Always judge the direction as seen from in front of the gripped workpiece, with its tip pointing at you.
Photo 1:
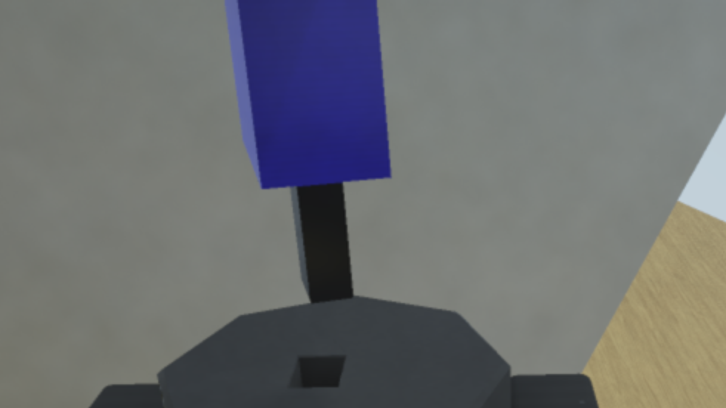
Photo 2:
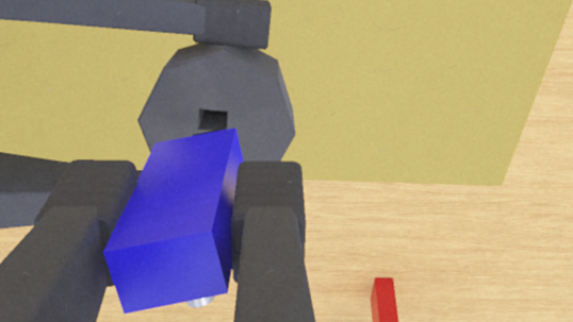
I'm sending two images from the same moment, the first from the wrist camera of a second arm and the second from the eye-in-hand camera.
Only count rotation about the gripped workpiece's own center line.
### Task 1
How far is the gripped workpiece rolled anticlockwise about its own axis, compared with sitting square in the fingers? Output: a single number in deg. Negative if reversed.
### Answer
-12
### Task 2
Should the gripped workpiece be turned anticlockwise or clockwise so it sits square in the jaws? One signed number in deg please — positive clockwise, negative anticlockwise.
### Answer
-12
